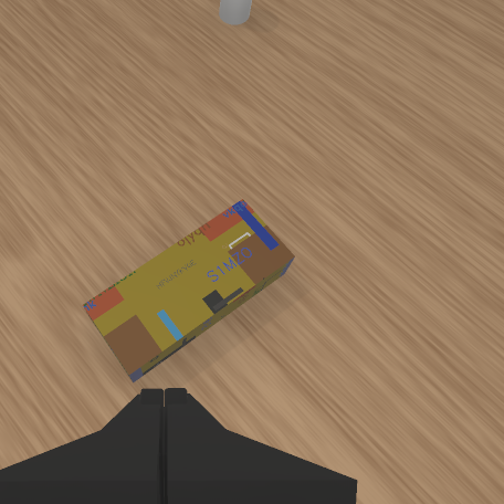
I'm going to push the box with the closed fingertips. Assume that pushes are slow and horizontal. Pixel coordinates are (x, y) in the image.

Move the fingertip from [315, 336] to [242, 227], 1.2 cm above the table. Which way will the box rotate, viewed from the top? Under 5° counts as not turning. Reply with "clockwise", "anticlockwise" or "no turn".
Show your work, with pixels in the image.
In the image, it goes mostly up.
The center of mass is at [189, 288].
The push's line passes right of the center of mass.
Pushing up, right of the center of mass, turns it counterclockwise.
Answer: anticlockwise
